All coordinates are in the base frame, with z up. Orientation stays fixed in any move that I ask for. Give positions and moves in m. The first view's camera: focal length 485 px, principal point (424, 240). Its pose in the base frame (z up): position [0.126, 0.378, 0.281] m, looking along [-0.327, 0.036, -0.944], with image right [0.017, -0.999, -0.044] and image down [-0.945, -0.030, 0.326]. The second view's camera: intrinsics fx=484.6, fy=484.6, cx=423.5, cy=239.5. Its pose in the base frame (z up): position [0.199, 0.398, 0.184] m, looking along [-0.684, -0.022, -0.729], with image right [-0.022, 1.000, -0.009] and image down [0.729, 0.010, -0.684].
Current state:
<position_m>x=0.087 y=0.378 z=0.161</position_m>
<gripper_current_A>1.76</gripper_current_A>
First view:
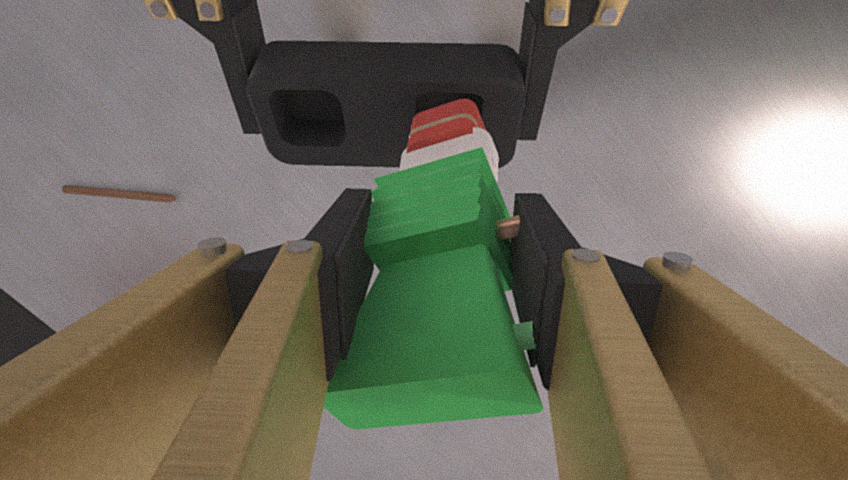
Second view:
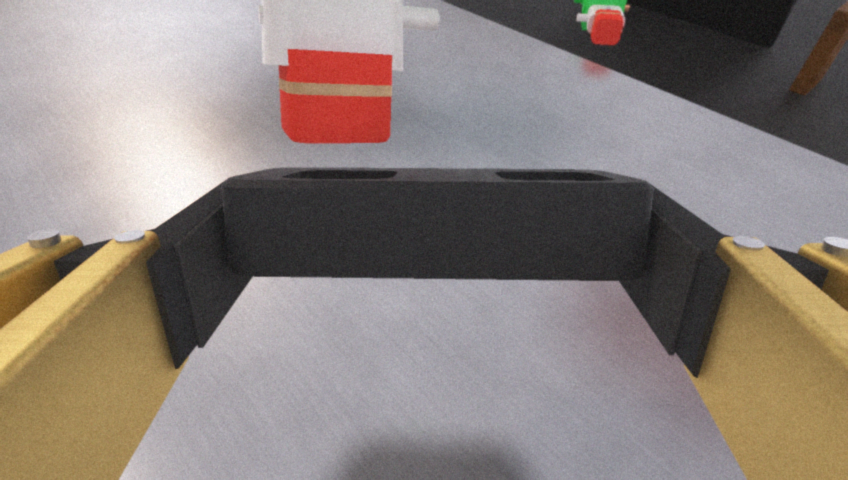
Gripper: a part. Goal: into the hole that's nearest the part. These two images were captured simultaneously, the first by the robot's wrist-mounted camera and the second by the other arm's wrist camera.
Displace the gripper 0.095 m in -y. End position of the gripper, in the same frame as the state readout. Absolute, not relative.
x=0.087 y=0.283 z=0.161

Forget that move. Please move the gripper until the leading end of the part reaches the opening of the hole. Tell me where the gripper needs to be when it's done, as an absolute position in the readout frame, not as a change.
x=0.089 y=0.379 z=0.152
